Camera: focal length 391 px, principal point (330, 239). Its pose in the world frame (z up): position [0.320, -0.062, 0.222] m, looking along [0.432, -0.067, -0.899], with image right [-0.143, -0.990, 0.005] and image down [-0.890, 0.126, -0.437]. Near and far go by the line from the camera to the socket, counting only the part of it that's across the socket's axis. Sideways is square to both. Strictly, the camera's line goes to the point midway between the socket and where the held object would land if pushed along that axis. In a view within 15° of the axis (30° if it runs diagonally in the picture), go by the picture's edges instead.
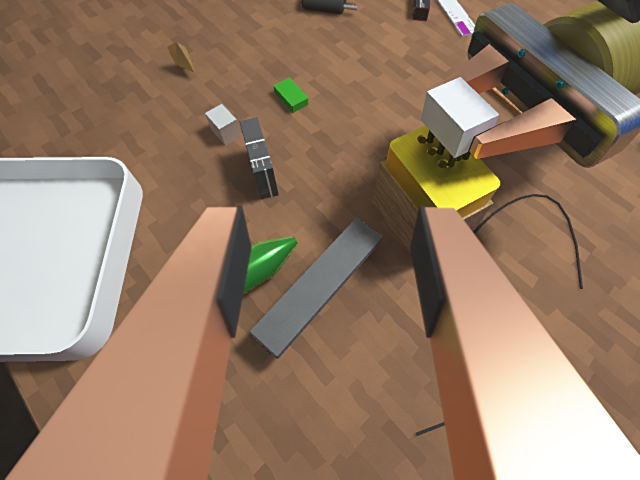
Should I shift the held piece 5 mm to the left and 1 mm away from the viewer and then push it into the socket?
No. Swing the held piece's back end 4 deg to the right, pivoting on its leading end. Then make that move, and push it straight in.
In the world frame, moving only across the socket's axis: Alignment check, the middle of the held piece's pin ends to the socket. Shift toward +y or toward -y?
+y
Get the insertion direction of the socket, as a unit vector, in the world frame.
[0.00, 0.00, -1.00]
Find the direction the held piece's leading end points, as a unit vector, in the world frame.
[-0.04, -0.05, -1.00]
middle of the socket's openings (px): (439, 147)
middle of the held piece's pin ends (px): (447, 148)
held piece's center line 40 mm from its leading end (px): (461, 104)
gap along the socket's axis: 2 mm
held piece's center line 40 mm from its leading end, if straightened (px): (465, 105)
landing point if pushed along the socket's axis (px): (446, 151)
